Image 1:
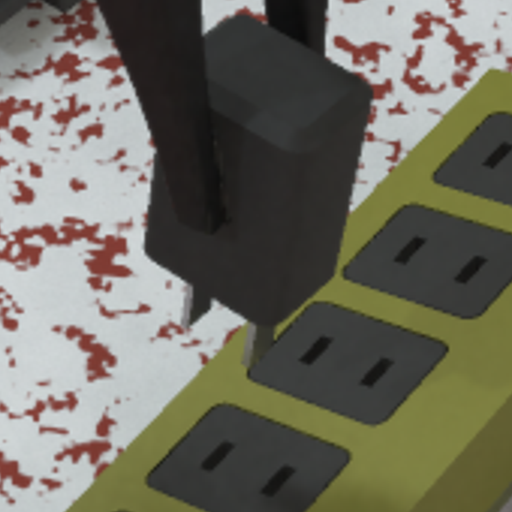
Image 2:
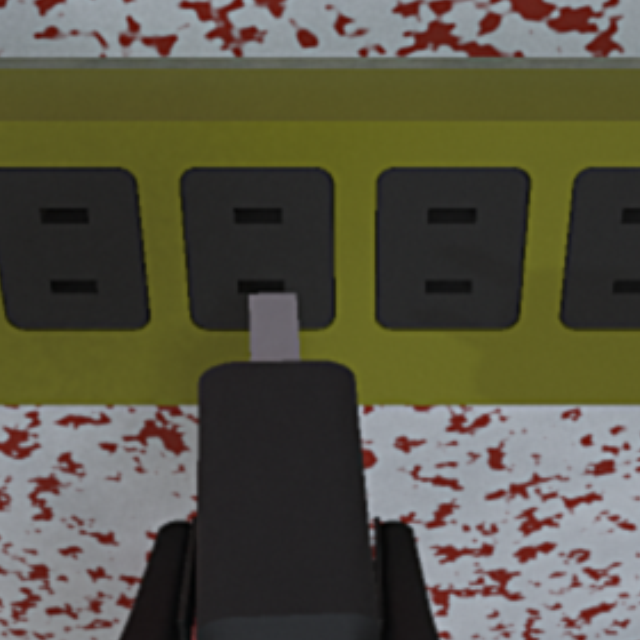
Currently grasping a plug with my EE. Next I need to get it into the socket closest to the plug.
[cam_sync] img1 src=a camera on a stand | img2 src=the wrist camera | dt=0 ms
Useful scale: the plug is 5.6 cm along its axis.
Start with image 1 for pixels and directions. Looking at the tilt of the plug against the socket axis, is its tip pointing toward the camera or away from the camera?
away

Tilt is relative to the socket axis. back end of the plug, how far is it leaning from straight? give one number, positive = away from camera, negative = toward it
-6.9°

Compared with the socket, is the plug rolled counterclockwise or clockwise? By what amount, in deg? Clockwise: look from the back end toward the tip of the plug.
2.1 degrees clockwise

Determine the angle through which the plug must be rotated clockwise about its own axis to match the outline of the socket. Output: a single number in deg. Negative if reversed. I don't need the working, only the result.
-2.1

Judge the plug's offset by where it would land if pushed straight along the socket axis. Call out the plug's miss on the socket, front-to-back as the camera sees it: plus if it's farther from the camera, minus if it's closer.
+4.3 mm

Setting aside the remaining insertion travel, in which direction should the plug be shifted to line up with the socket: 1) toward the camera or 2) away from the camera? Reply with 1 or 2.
1

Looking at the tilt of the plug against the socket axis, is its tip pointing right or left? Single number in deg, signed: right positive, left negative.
-13.3

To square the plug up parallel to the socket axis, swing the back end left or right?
left
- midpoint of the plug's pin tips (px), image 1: [225, 337]
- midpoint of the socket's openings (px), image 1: [247, 468]
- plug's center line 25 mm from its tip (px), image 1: [244, 227]
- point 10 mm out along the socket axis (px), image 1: [240, 426]
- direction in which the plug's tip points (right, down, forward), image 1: [0.02, 0.57, 0.82]
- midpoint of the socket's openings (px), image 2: [259, 252]
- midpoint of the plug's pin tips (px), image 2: [272, 328]
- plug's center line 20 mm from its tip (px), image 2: [277, 441]
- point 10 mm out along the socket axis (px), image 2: [256, 284]
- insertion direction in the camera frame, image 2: [0.00, -0.56, 0.83]
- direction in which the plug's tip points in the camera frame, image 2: [-0.07, -0.75, 0.66]
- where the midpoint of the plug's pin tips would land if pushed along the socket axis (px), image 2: [280, 236]
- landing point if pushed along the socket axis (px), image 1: [245, 450]
